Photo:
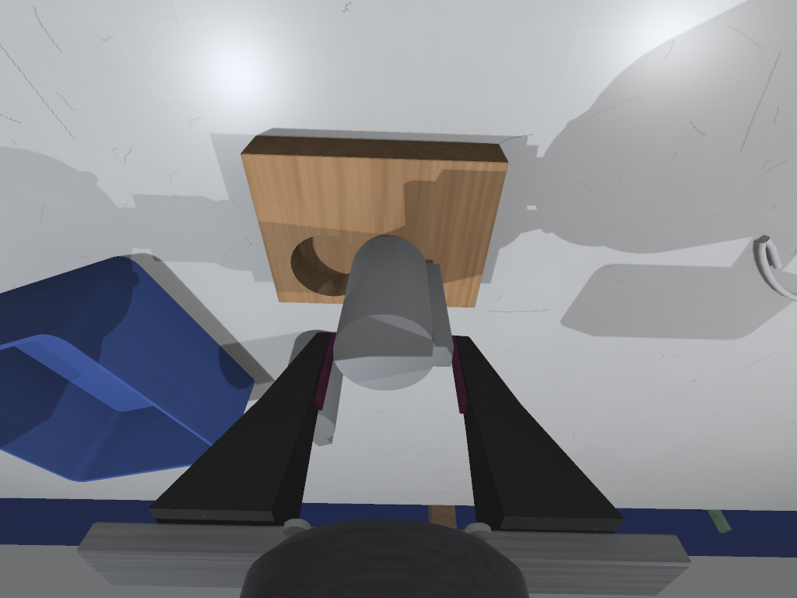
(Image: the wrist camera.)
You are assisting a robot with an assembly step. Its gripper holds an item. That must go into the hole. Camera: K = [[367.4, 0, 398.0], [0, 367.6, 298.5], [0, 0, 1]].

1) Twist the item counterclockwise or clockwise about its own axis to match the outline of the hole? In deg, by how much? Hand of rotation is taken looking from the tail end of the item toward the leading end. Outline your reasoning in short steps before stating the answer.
Across its leading end, its midline runs from (345, 269) to (432, 271)
Matched to the hole, that would run from (345, 269) to (432, 271)
So it's rolled about 0°
Answer: 0 degrees
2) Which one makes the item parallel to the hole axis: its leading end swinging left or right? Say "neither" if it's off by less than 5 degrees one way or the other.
neither
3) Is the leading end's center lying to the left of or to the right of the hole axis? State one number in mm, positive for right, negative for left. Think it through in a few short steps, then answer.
Leading end at (389, 270), hole at (329, 267)
Gap along the axis ≈ 4.0 mm
Pushed straight in, it lands at (389, 265)
Its miss has a component of 59.1 px right
Scale that way ≈ 1.94 px/mm
Offset = 59.1 / 1.94 = 30.5 mm
Answer: 30.5
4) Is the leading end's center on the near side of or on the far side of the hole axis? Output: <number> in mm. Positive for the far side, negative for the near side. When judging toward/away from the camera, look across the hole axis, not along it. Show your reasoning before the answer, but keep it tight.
Leading end at (389, 270), hole at (329, 267)
Gap along the axis ≈ 4.0 mm
Pushed straight in, it lands at (389, 265)
Its miss has a component of 11.2 px to the near side
Scale that way ≈ 1.52 px/mm
Offset = 11.2 / 1.52 = 7.4 mm
Answer: -7.4
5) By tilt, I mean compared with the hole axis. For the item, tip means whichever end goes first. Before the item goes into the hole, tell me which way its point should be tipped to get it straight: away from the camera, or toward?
Toward
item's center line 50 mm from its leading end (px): (385, 333)
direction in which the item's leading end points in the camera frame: [0.01, -0.57, 0.82]
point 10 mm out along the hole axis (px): (326, 280)
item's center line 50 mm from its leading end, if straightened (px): (385, 346)
